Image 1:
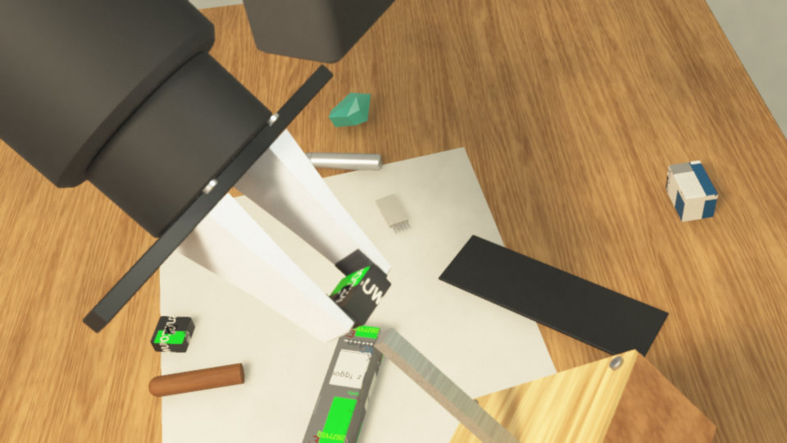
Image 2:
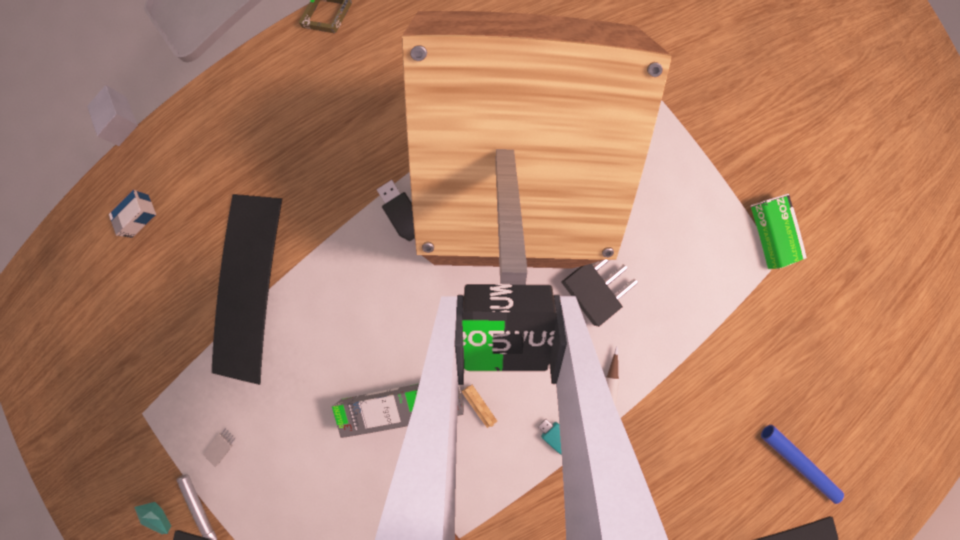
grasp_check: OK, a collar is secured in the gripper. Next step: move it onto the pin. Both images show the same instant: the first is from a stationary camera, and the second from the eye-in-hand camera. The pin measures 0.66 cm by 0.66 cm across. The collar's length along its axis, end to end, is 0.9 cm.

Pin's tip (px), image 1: [383, 336]
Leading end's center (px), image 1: [361, 310]
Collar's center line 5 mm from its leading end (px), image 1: [351, 300]
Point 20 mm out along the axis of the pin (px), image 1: [340, 298]
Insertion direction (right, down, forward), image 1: [0.72, 0.67, 0.18]
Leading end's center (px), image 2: [507, 315]
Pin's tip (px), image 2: [513, 281]
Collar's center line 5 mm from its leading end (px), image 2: [507, 330]
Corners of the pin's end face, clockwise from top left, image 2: [501, 271], [527, 272], [524, 290], [500, 289]
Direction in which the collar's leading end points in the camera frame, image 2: [0.01, -0.63, 0.78]
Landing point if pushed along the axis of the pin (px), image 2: [505, 281]
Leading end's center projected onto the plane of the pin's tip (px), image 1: [385, 332]
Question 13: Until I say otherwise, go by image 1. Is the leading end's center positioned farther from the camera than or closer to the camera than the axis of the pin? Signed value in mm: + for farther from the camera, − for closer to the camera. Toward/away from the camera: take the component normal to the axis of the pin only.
+1.2
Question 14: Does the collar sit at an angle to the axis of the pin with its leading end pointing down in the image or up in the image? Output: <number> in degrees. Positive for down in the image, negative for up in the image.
+4
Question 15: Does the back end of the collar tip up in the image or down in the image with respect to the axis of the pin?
Up
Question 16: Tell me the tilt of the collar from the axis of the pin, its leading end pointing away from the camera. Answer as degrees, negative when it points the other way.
+5
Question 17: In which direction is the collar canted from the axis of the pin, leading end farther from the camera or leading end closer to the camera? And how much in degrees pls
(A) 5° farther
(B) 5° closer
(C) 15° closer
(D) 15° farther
A
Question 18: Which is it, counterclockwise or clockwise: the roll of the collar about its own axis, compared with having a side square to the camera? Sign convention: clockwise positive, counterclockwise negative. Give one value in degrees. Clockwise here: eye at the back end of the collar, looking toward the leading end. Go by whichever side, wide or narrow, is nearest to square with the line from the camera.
-33
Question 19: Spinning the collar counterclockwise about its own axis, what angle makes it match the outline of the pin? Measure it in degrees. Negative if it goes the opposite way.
-2
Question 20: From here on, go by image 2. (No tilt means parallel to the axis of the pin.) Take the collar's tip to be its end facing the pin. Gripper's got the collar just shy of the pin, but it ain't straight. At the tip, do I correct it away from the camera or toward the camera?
Toward
